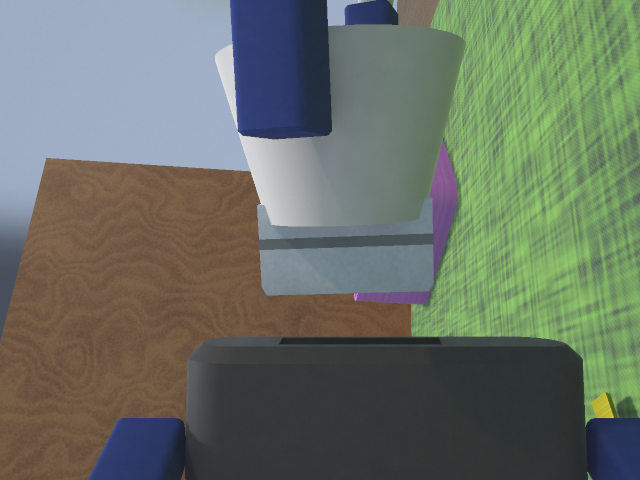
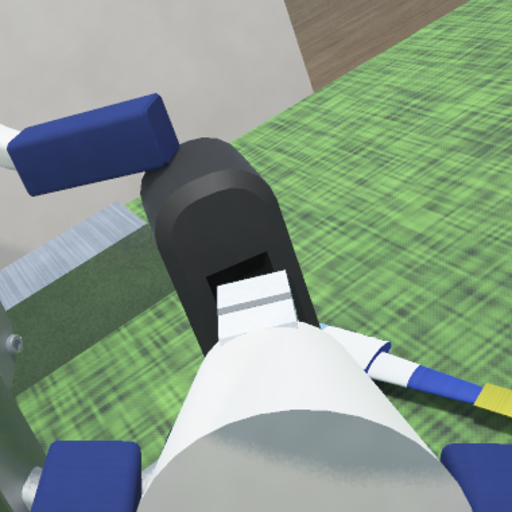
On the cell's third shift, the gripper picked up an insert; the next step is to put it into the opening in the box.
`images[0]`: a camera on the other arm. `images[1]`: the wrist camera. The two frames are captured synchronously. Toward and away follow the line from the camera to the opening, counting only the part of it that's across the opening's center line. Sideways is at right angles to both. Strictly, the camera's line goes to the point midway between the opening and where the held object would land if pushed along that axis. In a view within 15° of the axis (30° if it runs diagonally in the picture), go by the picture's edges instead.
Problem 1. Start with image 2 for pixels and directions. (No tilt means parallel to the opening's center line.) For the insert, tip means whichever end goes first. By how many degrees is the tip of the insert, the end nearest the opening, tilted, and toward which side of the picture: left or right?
11° to the right

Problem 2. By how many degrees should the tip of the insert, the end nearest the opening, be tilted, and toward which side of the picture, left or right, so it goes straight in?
11° to the left

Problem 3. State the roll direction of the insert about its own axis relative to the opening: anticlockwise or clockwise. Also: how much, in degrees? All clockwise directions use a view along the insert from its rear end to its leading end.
Clockwise, 4°

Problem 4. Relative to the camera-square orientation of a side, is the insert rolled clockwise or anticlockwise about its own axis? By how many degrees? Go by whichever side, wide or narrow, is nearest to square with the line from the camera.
Anticlockwise, 6°

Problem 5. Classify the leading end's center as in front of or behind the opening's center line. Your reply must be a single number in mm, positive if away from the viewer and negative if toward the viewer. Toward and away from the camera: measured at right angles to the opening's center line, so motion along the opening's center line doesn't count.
-2.6

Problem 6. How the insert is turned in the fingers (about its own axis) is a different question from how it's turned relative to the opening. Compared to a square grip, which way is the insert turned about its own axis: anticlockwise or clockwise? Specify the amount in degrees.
Anticlockwise, 16°
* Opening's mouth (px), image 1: [363, 340]
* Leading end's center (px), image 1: [347, 287]
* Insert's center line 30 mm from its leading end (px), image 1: [340, 95]
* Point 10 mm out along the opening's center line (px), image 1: [363, 278]
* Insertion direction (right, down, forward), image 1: [0.00, 1.00, -0.09]
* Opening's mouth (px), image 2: [262, 333]
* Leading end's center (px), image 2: [272, 351]
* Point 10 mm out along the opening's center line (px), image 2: [282, 369]
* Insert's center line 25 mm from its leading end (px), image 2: [291, 483]
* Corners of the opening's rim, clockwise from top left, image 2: [205, 277], [266, 250], [314, 384], [259, 409]
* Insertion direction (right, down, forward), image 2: [-0.22, -0.33, 0.92]
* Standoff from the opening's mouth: 8.6 mm
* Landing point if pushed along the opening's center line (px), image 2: [256, 321]
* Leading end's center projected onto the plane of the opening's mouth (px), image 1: [347, 341]

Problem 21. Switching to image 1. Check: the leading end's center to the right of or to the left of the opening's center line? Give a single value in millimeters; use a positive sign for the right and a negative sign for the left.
-2.5
